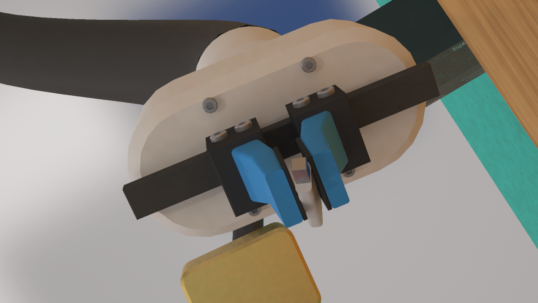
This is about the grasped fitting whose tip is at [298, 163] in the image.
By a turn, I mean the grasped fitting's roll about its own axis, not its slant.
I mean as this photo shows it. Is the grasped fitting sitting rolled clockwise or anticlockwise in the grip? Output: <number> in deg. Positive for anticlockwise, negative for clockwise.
-19
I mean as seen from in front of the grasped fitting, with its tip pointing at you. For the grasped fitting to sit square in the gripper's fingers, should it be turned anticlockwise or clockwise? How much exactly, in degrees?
Anticlockwise, 19°
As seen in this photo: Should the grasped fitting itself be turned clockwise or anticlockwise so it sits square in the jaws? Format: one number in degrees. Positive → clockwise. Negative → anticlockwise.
-19
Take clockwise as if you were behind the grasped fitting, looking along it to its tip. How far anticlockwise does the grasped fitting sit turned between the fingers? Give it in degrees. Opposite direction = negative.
+19
